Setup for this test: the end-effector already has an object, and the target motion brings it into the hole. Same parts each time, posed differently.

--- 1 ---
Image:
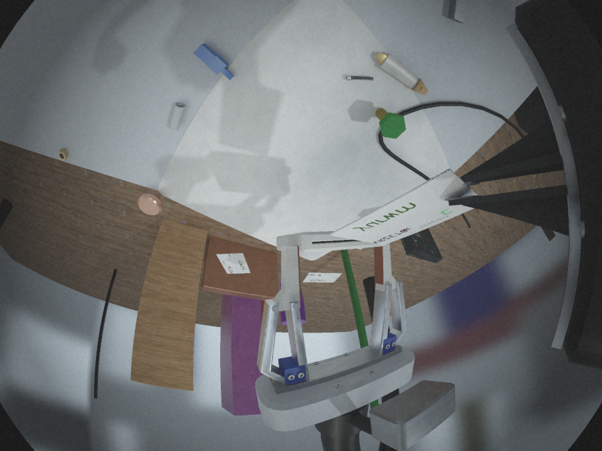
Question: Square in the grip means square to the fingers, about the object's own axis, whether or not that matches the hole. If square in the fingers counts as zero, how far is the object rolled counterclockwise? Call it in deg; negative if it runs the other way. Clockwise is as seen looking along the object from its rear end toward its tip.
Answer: -16

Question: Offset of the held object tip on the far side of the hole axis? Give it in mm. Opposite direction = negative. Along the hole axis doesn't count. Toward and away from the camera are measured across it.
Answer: 5

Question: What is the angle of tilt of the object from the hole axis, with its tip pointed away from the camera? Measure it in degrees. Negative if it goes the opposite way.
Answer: -9

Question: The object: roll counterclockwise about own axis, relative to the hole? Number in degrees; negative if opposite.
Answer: -9
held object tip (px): (359,240)
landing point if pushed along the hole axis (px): (350,240)

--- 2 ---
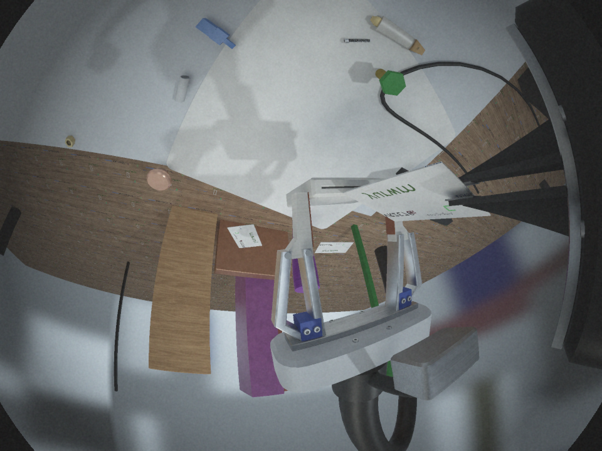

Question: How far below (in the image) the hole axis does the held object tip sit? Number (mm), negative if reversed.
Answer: 19

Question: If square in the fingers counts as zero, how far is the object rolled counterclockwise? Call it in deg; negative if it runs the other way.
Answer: -27

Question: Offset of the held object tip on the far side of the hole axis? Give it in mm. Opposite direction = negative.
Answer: 9

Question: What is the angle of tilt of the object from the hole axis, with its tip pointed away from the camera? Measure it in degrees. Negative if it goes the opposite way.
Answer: 0

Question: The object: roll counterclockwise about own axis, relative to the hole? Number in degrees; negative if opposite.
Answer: -27
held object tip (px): (370,207)
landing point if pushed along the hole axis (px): (369,208)
